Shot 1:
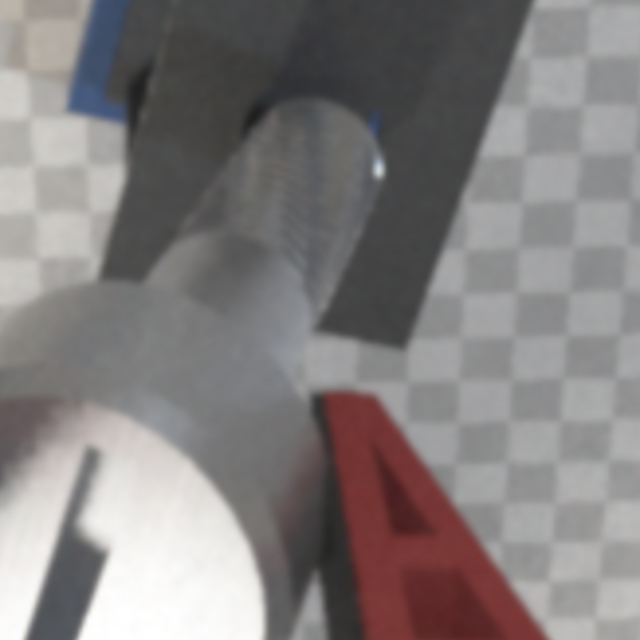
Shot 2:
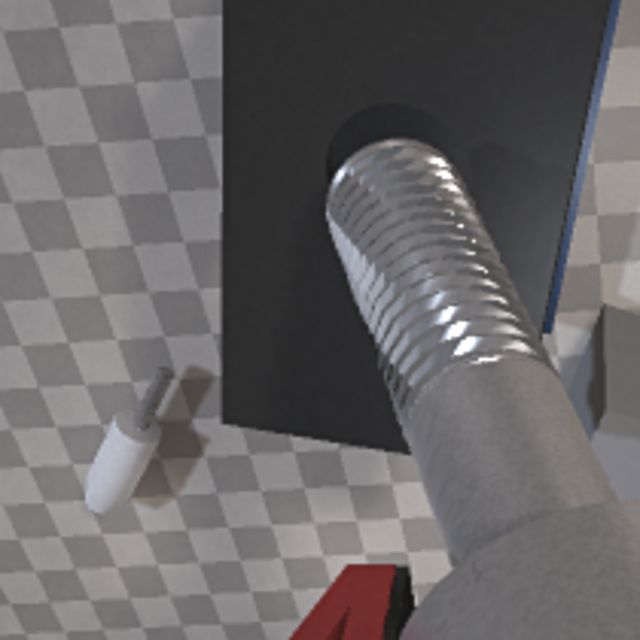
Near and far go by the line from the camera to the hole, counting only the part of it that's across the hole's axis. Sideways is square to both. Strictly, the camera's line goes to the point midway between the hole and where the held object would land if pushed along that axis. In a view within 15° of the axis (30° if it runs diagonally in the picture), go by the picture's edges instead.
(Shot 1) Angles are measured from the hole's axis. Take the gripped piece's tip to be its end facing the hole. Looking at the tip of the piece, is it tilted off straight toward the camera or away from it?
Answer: Away
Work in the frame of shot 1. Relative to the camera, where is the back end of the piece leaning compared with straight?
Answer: Toward the camera
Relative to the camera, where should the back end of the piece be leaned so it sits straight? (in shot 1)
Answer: Away from the camera
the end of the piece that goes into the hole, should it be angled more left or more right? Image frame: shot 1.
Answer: left
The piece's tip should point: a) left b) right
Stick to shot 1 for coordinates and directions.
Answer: a
